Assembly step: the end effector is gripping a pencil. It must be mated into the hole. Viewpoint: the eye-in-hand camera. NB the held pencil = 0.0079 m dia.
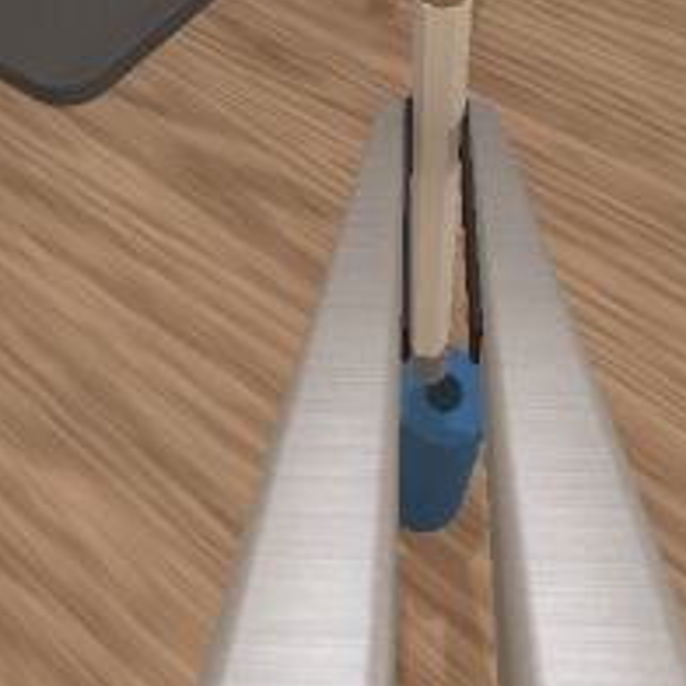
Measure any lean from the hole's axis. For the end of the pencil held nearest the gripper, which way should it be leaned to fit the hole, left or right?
right

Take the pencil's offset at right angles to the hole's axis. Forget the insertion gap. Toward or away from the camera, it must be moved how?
Away from the camera

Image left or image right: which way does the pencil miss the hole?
Image left

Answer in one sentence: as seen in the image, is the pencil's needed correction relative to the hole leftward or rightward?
Its needed correction is rightward.
